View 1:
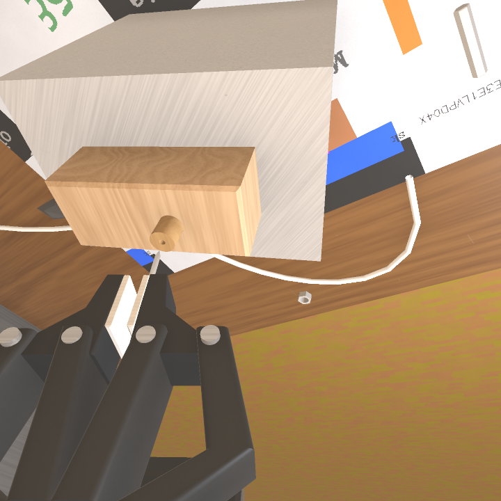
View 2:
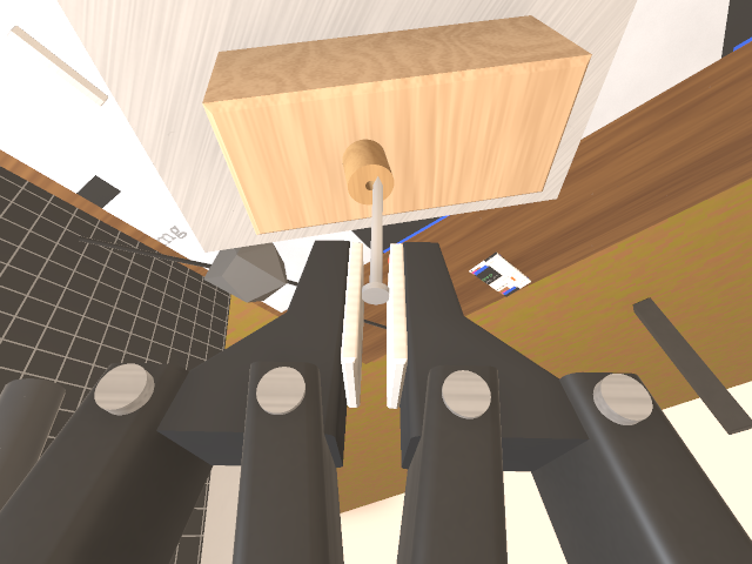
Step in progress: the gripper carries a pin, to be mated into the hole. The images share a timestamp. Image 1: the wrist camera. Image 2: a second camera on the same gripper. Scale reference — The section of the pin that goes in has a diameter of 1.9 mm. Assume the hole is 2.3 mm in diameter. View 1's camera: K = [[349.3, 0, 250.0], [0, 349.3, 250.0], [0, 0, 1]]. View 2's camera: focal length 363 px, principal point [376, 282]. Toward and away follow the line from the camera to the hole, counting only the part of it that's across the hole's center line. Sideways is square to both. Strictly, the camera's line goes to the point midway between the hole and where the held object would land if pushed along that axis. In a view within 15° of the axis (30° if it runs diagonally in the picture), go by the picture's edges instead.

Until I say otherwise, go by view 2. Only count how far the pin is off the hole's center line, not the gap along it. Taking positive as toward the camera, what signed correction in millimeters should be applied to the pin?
-2.6 mm

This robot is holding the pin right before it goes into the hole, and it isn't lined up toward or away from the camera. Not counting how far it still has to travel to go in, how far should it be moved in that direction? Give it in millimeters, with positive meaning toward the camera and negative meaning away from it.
-2.6 mm

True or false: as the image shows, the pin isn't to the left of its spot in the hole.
True

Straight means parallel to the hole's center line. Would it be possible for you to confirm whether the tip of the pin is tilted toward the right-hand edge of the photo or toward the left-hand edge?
It is tilted toward the right-hand edge.

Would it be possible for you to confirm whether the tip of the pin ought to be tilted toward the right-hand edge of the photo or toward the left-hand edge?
It ought to be tilted toward the left-hand edge.
